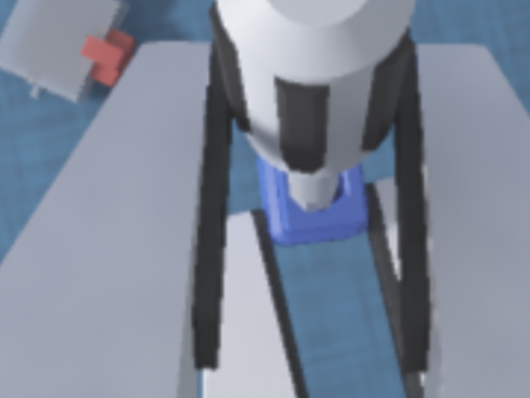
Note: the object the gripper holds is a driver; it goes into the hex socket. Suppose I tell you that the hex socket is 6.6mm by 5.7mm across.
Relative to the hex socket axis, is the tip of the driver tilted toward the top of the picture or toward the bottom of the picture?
down

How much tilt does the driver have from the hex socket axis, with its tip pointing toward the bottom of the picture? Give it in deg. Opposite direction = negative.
5

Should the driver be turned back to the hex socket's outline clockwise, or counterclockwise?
counterclockwise

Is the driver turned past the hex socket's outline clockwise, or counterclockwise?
clockwise

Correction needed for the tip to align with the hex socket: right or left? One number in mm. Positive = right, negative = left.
1.4

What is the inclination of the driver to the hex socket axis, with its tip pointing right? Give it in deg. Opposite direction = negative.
5
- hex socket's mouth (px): (322, 183)
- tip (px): (313, 190)
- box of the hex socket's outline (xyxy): [298, 158, 345, 208]
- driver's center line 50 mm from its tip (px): (314, 119)
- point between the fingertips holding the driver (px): (313, 65)
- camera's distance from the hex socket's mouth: 24.0 cm
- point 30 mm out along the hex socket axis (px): (345, 167)

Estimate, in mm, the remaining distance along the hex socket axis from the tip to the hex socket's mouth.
Hard to tell when looking along the axis: roughly 0 to 8 mm. A side view would settle it.
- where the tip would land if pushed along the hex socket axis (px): (311, 192)
